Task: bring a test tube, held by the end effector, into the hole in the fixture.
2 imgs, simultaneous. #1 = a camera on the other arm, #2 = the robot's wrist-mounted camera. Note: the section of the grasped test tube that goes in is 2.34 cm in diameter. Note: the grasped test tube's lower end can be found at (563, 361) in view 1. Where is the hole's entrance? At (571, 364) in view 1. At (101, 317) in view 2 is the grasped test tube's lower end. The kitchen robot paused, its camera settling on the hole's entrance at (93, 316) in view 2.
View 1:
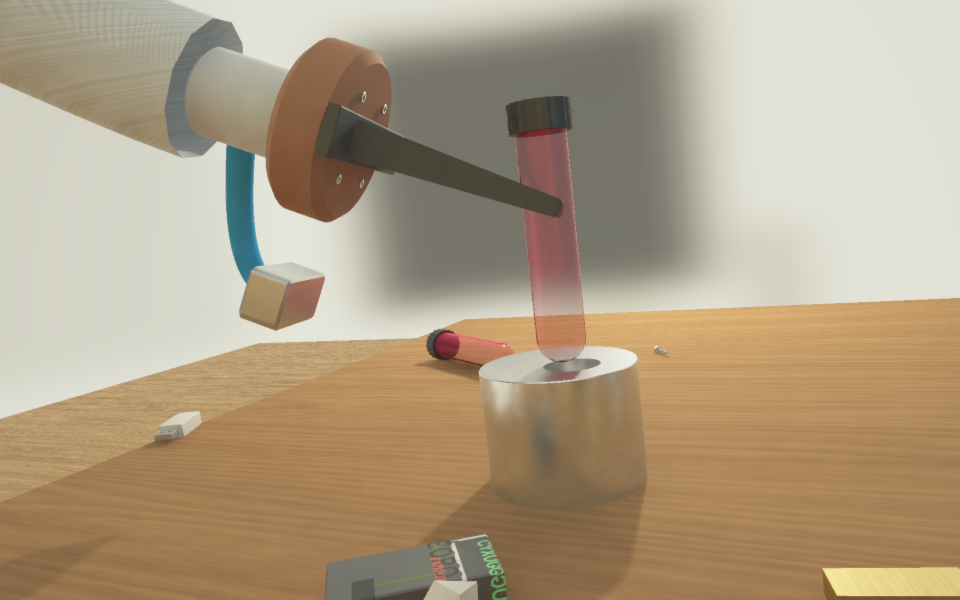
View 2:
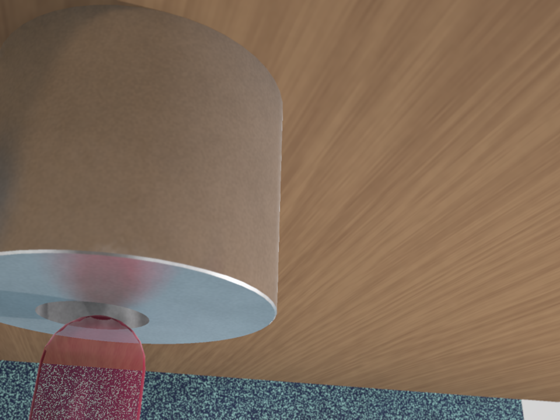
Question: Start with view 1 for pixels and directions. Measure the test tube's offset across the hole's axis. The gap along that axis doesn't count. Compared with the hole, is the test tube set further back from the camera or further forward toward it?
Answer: Further back
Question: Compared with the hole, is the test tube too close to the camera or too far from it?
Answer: Too far
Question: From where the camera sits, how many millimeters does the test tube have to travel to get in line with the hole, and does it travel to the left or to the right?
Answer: 4 mm, to the right
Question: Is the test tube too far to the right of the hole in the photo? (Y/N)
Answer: N
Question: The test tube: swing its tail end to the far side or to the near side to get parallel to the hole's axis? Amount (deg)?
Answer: 0°
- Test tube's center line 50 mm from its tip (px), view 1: (553, 256)
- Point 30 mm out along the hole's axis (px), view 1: (565, 301)
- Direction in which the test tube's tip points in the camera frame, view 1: [0.11, 0.99, 0.11]
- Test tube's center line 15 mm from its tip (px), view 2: (91, 382)
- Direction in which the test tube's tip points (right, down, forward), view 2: [0.03, -0.91, 0.42]
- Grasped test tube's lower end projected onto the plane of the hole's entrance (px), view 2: (102, 312)
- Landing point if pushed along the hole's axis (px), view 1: (563, 363)
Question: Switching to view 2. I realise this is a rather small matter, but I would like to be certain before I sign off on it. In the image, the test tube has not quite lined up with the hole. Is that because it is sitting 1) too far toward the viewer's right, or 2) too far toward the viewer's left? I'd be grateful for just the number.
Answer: 1
